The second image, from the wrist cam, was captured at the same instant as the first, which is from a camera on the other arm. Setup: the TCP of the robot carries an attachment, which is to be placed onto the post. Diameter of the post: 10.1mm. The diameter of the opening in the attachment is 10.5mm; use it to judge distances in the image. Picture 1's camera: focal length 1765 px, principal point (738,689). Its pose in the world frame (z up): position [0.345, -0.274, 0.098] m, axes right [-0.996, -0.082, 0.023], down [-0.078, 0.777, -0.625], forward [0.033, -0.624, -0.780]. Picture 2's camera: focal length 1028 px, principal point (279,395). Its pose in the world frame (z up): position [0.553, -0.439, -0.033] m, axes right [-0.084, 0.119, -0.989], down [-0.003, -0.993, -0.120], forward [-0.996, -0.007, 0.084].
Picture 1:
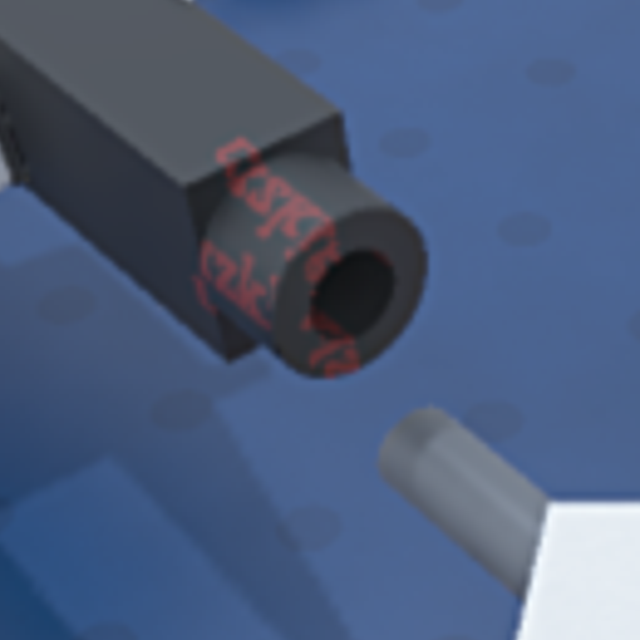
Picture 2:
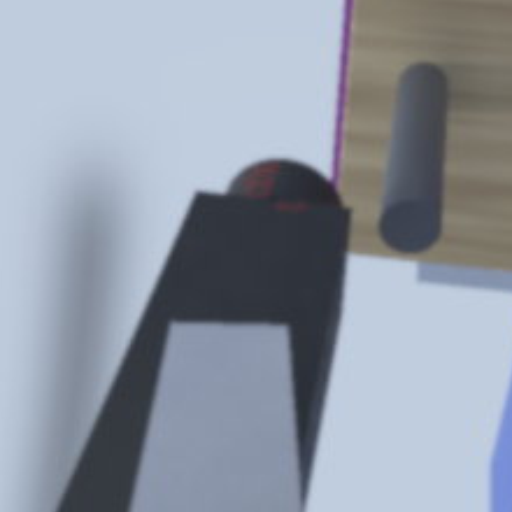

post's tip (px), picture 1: (415,447)
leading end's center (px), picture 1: (352,295)
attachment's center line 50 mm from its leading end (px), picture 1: (83,80)
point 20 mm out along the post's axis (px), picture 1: (309,356)
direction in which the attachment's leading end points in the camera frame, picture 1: [0.70, 0.58, -0.42]
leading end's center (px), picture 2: (283,213)
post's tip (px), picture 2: (409,227)
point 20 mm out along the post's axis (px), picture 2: (403,302)
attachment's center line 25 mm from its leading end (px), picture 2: (256,306)
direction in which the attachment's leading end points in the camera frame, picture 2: [0.16, -0.65, 0.75]
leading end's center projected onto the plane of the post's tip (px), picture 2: (286,202)
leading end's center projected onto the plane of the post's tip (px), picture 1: (373,312)
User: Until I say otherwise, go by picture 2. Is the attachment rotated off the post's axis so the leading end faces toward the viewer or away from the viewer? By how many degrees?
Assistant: away, 1°
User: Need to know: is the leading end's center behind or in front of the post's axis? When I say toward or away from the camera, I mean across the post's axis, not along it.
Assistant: in front
